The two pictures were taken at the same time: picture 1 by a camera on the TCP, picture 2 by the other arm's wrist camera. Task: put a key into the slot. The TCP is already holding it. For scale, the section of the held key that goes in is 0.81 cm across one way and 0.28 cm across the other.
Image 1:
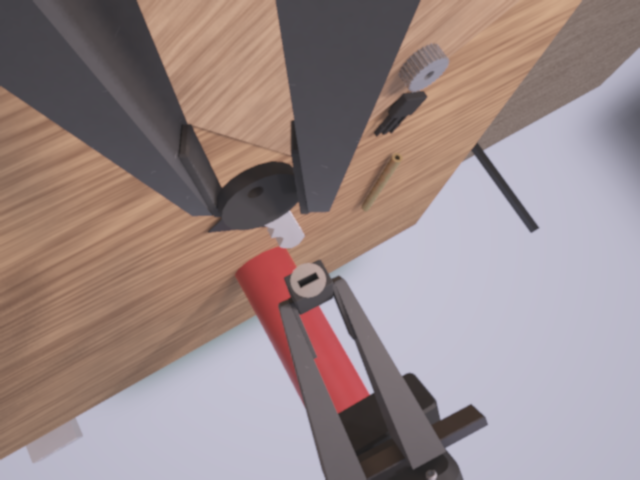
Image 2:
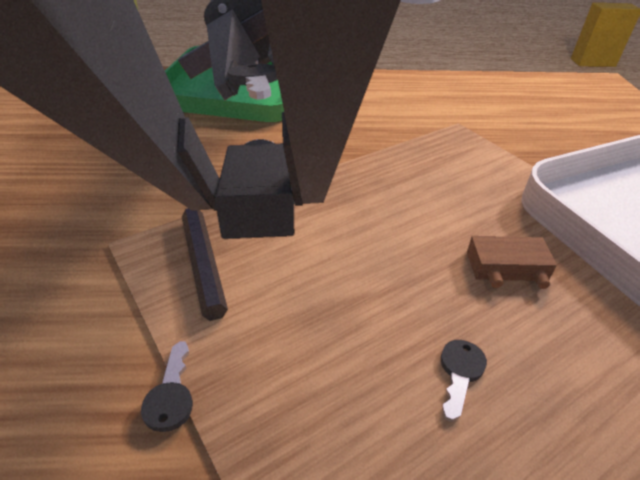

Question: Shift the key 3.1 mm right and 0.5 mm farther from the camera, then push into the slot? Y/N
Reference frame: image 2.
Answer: No. Swing the key's rear end 7.4 degrees right and 5.6 degrees closer to the camera, pivoting on its tip. Then make that move, and slide it straight in.

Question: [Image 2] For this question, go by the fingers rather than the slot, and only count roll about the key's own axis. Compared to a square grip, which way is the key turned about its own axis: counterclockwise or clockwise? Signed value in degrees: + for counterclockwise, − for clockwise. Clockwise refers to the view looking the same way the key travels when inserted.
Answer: 25.8
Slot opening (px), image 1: (308, 280)
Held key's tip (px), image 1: (293, 242)
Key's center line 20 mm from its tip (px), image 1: (274, 216)
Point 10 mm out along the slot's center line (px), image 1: (306, 272)
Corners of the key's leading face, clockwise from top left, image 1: (287, 240), (294, 236), (298, 244), (291, 248)
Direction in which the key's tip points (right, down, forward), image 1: [0.19, 0.34, 0.92]
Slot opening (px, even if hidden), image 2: (261, 163)
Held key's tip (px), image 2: (260, 95)
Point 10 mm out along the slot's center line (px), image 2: (263, 147)
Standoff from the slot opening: 50.0 mm
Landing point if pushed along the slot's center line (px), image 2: (250, 160)
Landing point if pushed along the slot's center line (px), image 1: (303, 285)

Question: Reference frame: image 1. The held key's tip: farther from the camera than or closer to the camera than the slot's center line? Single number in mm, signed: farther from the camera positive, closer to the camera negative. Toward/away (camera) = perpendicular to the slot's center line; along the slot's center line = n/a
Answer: -1.9

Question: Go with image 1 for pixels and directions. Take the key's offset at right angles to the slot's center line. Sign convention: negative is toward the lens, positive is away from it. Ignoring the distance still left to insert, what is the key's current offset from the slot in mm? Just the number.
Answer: -1.9
